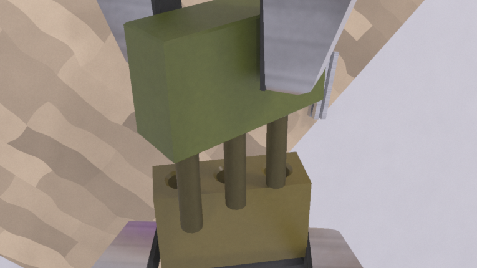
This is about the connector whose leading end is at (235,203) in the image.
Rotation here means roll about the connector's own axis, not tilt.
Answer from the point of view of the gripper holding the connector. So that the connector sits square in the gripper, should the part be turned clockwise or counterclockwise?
counterclockwise

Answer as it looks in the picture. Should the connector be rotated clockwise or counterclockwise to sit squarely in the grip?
counterclockwise

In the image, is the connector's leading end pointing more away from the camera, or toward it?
away

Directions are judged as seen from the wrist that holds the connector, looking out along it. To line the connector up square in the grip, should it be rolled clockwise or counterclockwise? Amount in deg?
counterclockwise, 28.4°
